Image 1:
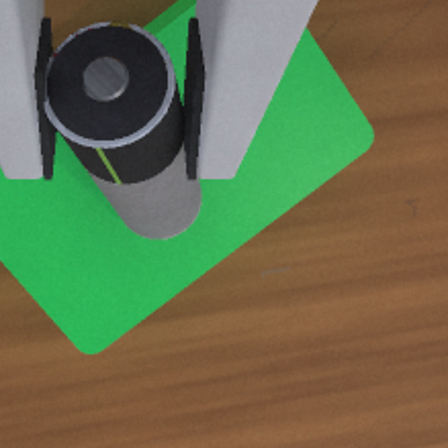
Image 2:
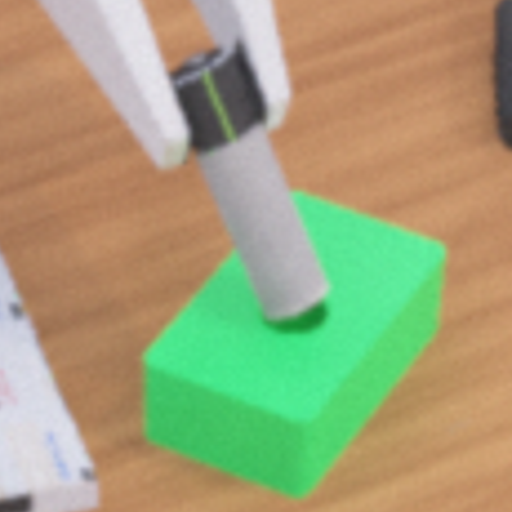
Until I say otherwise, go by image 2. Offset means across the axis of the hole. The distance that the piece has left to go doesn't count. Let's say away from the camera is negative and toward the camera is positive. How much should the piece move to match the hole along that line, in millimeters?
-2.0 mm

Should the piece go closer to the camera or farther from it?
Farther

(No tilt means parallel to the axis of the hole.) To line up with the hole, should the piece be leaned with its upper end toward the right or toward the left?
Its upper end should be leaned toward the right.

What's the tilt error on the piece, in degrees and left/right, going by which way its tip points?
26° right

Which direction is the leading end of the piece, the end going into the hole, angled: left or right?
right

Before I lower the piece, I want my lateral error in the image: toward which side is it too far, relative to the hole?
The right.

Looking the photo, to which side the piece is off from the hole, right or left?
Right

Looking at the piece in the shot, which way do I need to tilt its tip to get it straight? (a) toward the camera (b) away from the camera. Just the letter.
b

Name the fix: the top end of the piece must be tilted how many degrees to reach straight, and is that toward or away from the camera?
19 degrees toward the camera

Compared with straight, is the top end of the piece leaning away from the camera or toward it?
Away
